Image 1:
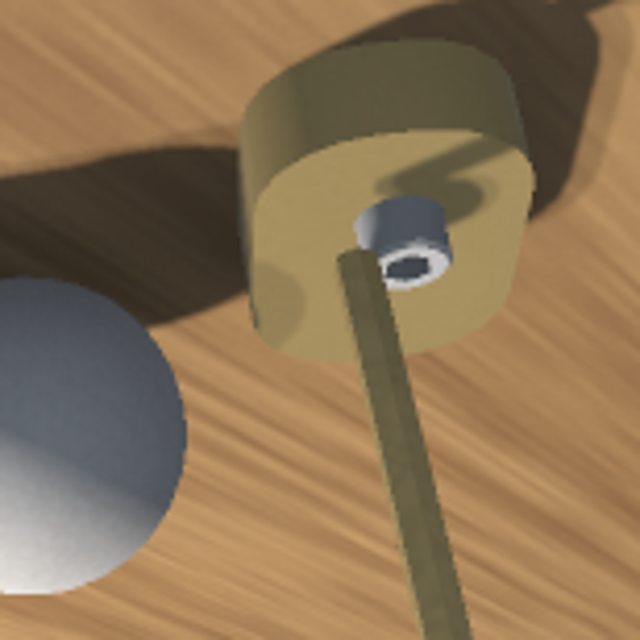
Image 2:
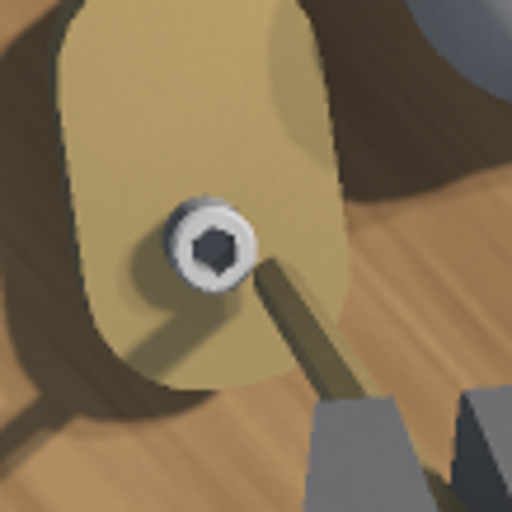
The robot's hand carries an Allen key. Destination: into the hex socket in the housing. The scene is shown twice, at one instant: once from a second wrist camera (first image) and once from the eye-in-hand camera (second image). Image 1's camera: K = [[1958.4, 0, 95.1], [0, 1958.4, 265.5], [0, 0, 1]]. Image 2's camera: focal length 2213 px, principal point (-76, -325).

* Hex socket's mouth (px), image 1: (408, 268)
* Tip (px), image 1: (355, 258)
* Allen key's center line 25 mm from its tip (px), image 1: (433, 588)
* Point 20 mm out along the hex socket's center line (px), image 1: (458, 525)
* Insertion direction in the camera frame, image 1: [-0.08, -0.85, 0.52]
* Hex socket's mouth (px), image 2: (214, 251)
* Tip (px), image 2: (273, 277)
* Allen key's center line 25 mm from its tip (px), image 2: (337, 374)
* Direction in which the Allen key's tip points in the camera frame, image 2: [0.00, 0.03, 1.00]
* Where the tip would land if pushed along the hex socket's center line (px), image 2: (273, 277)
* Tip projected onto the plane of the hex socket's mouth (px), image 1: (354, 256)
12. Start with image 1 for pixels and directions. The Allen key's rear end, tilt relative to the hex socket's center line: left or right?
Right
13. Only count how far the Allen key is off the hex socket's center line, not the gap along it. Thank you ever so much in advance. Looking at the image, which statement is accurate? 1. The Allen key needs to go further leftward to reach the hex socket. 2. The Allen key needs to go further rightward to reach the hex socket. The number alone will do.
2
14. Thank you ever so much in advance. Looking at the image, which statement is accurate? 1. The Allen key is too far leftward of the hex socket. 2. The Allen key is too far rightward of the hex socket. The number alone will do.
1
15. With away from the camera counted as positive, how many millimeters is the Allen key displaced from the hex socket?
-3.1 mm
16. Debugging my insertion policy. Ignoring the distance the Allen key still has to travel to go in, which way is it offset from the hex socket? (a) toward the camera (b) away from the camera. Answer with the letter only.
a
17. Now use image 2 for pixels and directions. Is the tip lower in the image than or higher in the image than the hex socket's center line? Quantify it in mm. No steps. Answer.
Lower, 1.9 mm
